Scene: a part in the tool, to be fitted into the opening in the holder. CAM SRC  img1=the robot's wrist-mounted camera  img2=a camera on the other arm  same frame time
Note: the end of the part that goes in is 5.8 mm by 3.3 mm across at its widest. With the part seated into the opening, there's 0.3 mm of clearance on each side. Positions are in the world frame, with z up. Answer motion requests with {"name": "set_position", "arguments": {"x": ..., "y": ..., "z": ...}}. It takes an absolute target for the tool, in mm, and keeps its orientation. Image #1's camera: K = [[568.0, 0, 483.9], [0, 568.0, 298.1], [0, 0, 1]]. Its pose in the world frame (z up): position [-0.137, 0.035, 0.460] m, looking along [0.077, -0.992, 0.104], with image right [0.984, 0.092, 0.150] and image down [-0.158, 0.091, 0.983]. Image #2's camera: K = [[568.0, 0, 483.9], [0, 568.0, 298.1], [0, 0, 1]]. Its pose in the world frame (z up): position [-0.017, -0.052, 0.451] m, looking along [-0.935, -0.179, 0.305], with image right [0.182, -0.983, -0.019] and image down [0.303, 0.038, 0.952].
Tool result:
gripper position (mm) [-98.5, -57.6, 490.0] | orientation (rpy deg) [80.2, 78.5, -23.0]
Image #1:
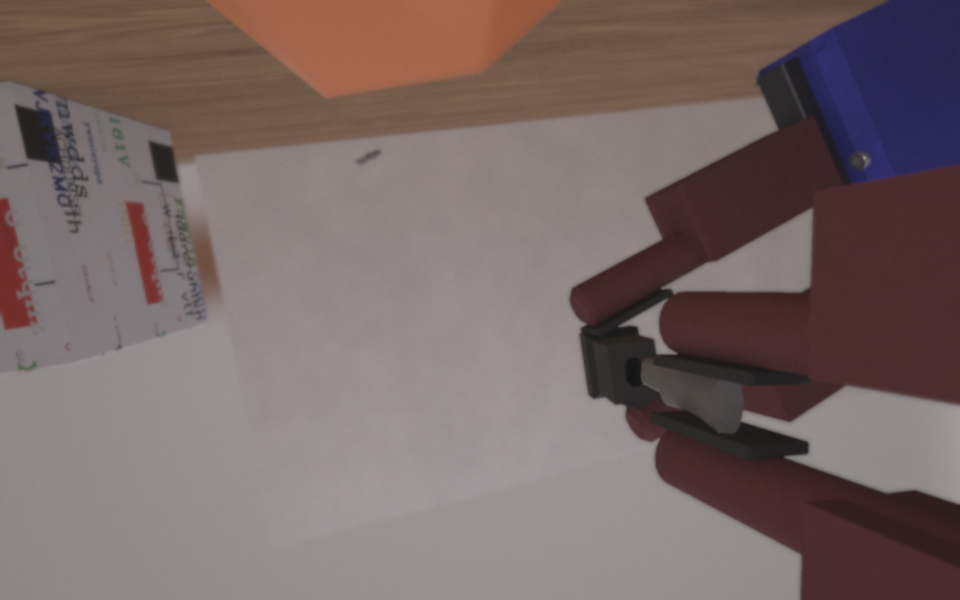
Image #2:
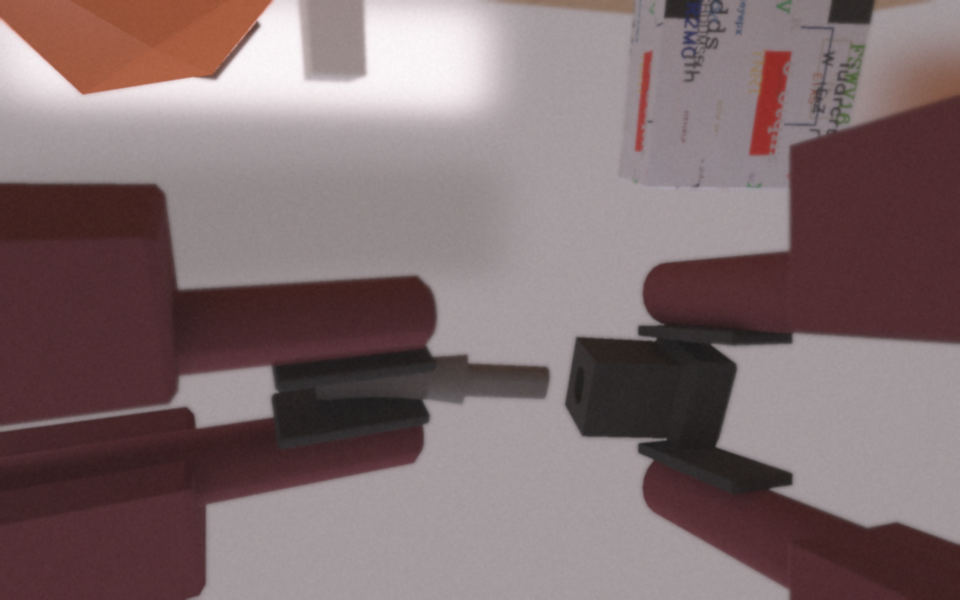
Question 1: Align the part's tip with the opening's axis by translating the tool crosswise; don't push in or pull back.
{"name": "set_position", "arguments": {"x": -99.7, "y": -57.6, "z": 490.7}}
